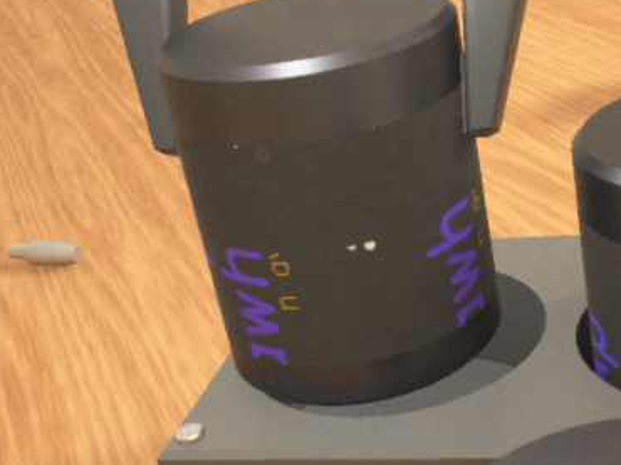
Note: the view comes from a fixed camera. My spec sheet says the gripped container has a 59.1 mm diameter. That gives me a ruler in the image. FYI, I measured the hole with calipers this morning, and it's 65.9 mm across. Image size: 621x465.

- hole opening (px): (398, 332)
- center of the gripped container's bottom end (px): (369, 336)
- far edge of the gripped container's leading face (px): (360, 282)
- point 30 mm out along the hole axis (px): (374, 209)
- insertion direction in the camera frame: [0.13, 0.89, 0.45]
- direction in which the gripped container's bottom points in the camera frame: [0.13, 0.89, 0.45]
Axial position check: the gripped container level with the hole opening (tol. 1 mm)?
yes
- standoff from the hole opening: 0.2 mm
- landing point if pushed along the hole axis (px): (369, 336)
